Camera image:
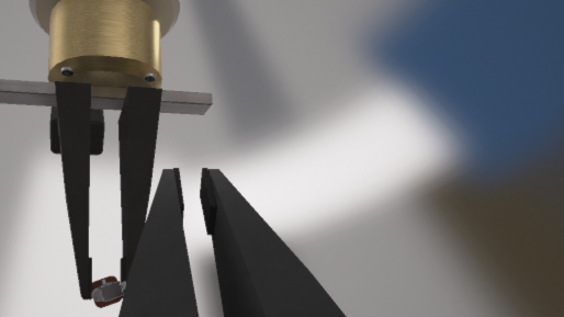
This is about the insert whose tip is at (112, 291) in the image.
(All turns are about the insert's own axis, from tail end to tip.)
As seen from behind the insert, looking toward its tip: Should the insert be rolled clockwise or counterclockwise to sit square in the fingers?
counterclockwise
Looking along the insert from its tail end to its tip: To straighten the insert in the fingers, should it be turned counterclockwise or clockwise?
counterclockwise
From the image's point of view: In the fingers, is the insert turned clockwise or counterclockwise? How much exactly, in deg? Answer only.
counterclockwise, 17°
